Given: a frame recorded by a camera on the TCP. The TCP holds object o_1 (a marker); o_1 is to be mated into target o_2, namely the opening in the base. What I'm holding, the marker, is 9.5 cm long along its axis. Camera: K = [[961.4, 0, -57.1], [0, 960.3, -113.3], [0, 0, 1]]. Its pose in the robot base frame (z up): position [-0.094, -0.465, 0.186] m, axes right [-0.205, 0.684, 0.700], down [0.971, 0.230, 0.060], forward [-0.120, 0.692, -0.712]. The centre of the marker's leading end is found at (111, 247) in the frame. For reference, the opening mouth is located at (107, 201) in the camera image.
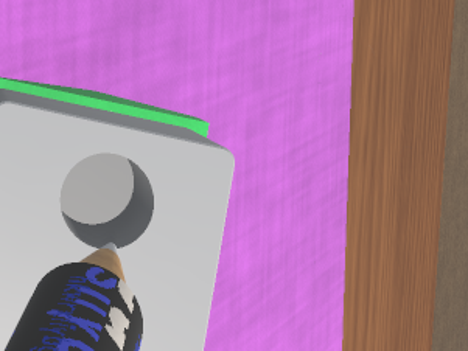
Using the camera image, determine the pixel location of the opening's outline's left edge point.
(60, 200)
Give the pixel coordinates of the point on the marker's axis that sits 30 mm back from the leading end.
(87, 313)
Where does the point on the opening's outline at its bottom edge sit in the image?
(108, 249)
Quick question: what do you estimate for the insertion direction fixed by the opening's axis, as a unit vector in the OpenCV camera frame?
[0.02, 0.13, 0.99]
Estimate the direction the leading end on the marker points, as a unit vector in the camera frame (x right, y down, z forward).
[0.30, -0.02, 0.95]
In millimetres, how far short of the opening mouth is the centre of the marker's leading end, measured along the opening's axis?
Can't tell exactly when looking along the axis: roughly 0 to 18 mm. A side view would help.
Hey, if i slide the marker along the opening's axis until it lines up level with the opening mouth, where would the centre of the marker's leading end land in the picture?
(105, 238)
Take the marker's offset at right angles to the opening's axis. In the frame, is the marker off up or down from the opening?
down
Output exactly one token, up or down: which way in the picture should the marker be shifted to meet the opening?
up
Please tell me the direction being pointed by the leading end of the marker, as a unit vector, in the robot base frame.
[-0.19, 0.86, -0.47]
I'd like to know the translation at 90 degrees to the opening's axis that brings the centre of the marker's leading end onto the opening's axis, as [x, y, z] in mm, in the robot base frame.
[-7.4, -0.8, -0.8]
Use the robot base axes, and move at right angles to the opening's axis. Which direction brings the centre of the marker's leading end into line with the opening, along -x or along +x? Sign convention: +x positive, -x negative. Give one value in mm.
-7.4
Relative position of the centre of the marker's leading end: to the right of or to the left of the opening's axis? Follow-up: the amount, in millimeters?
Left, 0.4 mm
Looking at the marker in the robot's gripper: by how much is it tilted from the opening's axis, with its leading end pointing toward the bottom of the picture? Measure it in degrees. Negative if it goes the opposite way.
-8.0
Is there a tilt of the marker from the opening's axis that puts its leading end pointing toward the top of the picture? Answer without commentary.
Yes
